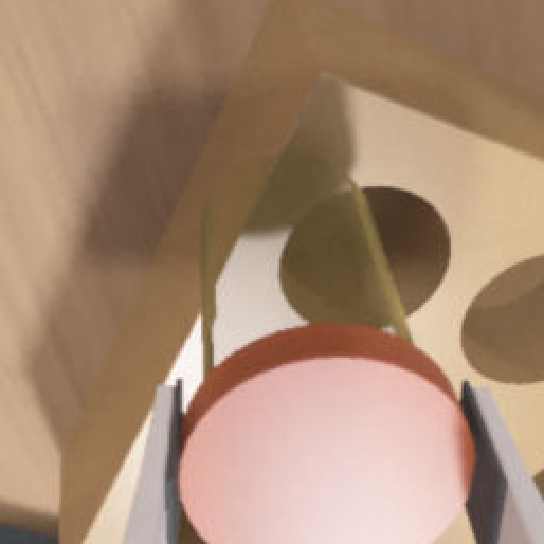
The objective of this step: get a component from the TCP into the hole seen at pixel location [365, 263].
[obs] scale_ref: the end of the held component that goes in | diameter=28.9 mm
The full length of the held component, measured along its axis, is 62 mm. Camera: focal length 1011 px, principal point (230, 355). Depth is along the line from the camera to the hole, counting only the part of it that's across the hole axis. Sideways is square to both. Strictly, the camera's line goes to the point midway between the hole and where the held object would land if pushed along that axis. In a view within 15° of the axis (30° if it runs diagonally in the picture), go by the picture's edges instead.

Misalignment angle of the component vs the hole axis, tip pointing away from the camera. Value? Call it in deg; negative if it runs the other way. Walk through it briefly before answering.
Tip at (285, 231)
50 mm back along its center line: (316, 415)
If it were straight, that would be at (348, 432)
The difference has a component of 25.5 px nearer to the camera
At about 5.67 px/mm, that's 25.5 / 5.67 = 4.5 mm
Its tail end leans asin(4.5 / 50) = 5° that way, so its tip points further from the camera
Answer: 5
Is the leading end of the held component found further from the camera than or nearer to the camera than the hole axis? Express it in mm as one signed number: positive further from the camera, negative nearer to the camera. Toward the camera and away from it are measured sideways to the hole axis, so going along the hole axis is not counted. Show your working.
Tip at (285, 231), hole at (365, 263)
Gap along the axis ≈ 8.2 mm
Pushed straight in, it lands at (277, 207)
Its miss has a component of 83.7 px nearer to the camera
Scale that way ≈ 4.67 px/mm
Offset = 83.7 / 4.67 = 17.9 mm
Answer: -17.9
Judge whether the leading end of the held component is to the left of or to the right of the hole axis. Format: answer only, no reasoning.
left
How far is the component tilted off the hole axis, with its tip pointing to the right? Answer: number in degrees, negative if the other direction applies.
3
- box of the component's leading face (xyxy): [208, 160, 362, 297]
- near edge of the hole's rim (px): (341, 192)
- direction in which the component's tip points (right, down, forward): [-0.03, -0.57, 0.82]
